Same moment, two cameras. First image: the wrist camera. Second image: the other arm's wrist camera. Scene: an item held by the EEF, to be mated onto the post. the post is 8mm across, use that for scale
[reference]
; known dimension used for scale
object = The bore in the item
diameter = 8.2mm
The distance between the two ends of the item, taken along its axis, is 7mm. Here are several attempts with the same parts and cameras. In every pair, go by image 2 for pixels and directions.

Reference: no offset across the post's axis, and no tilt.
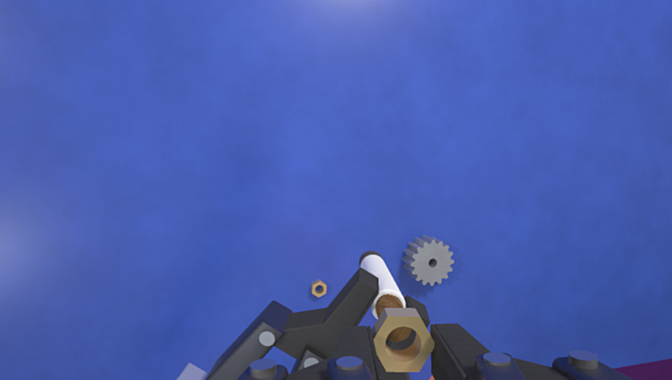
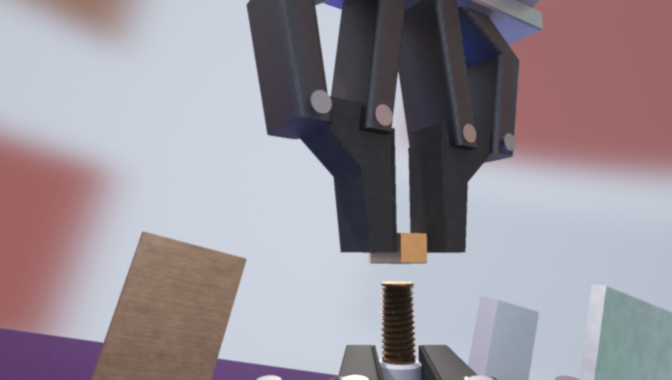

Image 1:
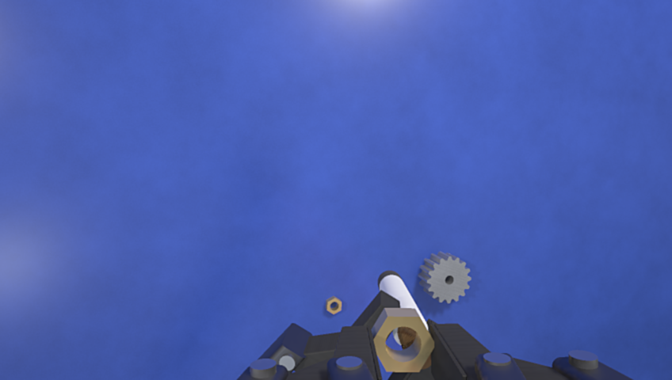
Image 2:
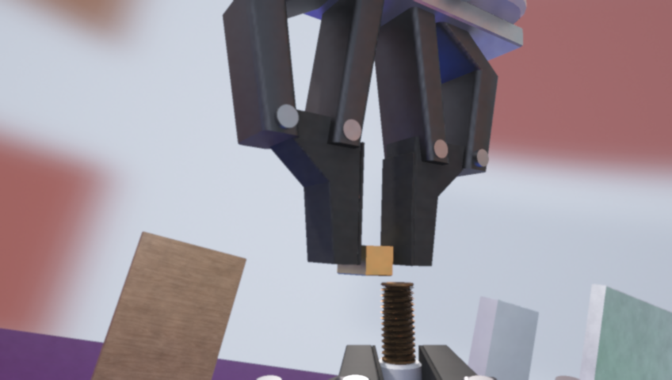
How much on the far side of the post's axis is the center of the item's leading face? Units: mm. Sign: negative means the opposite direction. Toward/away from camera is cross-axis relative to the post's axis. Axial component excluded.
+1.3

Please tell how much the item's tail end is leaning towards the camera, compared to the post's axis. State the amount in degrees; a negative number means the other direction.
0
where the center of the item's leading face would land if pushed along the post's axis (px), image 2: [363, 282]
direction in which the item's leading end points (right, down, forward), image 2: [-0.04, 0.99, -0.14]

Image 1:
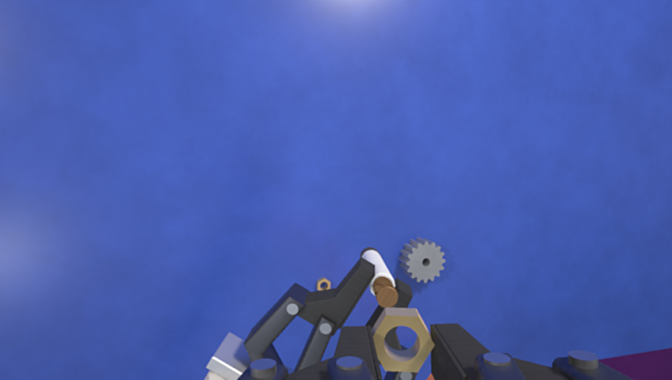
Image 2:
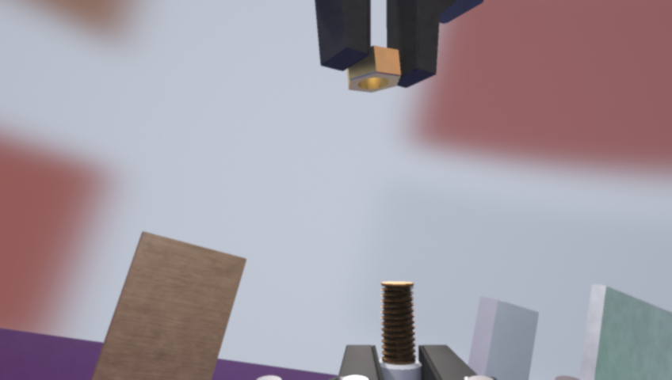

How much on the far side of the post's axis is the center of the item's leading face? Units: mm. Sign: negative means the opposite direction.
+2.0

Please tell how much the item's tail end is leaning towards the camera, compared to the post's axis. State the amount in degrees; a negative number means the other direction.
+2
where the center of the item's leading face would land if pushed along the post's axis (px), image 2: [376, 282]
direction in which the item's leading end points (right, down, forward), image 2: [0.08, 0.99, -0.11]
